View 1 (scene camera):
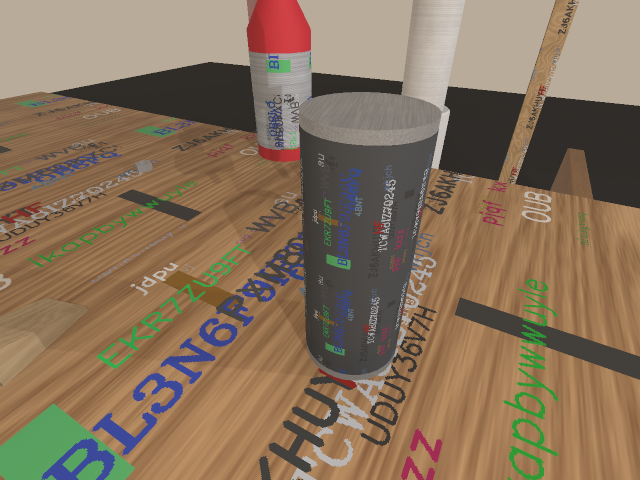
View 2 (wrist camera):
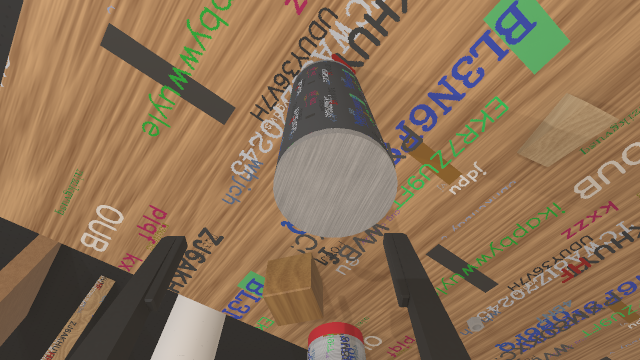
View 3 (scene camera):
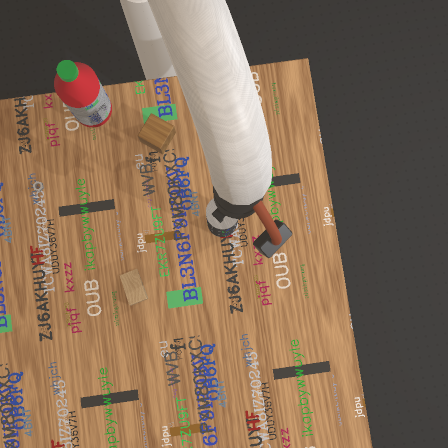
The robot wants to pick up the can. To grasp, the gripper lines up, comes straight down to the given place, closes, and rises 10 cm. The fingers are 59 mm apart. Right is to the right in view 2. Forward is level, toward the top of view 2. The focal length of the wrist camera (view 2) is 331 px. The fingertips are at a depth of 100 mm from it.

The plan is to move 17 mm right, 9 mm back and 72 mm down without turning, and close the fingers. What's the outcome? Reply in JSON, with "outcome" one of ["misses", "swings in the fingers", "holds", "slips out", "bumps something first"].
{"outcome": "holds"}

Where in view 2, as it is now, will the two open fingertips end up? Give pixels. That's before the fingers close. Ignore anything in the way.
(271, 156) and (389, 155)
